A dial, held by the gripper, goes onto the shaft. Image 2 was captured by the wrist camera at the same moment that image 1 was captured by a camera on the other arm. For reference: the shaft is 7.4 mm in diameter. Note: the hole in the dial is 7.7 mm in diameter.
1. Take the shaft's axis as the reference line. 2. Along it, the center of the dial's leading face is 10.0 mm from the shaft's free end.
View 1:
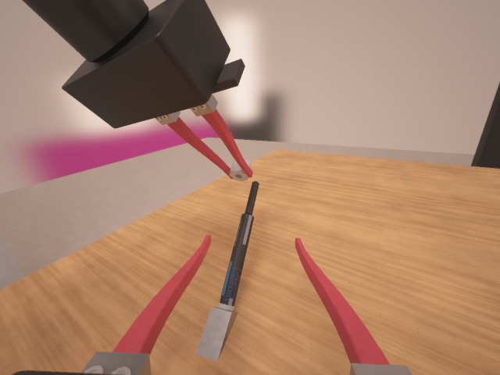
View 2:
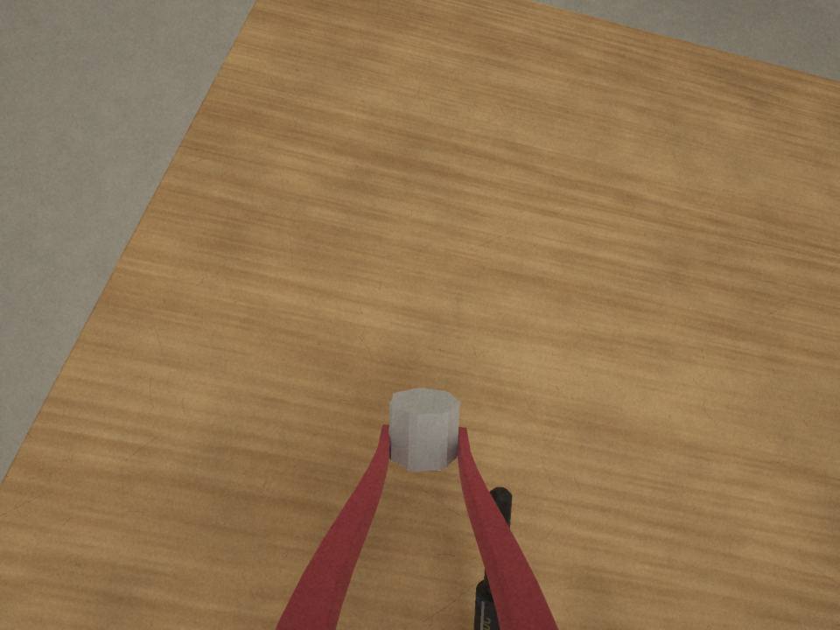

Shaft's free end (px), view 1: [256, 182]
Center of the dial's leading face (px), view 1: [238, 176]
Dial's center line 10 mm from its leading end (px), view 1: [240, 168]
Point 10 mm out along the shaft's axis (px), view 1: [258, 173]
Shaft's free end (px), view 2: [501, 490]
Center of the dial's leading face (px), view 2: [422, 454]
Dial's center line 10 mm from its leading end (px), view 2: [423, 425]
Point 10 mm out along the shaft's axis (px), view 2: [502, 461]
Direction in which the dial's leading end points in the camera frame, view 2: [-0.02, 0.98, 0.21]
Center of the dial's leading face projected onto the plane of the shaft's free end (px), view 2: [421, 483]
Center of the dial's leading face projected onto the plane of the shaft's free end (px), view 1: [236, 184]

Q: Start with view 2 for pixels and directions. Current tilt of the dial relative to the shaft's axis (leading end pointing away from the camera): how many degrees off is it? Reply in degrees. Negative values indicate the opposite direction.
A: 0

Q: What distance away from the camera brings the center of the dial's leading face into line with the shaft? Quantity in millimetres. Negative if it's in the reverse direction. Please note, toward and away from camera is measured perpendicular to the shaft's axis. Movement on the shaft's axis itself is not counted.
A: -0.5

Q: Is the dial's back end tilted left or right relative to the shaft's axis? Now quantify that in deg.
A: 0°
